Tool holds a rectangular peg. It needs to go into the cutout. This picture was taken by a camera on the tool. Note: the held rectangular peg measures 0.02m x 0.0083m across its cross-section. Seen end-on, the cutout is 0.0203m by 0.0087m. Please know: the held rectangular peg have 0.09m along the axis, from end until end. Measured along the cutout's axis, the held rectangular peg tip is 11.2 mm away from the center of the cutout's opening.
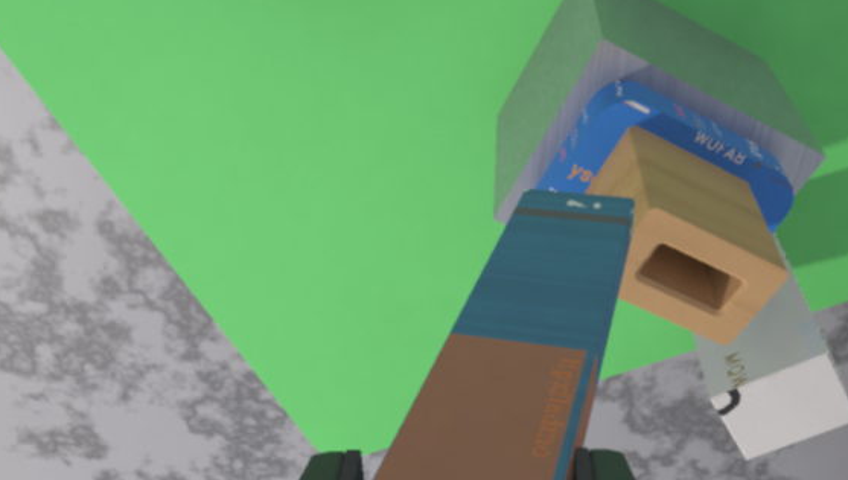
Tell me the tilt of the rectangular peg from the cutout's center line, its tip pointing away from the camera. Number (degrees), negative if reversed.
+9

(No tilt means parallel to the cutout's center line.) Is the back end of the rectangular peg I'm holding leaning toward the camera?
Yes.

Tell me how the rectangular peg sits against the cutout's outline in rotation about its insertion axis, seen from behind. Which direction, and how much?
Counterclockwise, 28 degrees

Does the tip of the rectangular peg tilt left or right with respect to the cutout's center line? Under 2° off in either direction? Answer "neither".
Right

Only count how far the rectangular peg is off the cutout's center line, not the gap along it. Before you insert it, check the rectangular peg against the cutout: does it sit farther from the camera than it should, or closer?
Closer

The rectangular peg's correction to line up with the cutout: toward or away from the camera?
Away

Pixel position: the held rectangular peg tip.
(577, 214)

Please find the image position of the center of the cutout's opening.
(691, 280)

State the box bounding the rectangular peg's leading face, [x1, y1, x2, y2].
[523, 188, 635, 240]

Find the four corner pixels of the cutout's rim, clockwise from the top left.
(661, 244), (745, 284), (720, 314), (637, 276)

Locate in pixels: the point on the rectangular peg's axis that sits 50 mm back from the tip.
(520, 367)

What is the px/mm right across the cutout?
5.0

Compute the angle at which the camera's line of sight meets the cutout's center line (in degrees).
36°

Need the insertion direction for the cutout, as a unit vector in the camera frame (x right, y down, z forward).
[0.03, -0.58, 0.82]

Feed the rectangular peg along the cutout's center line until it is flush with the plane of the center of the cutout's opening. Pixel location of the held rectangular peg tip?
(574, 184)
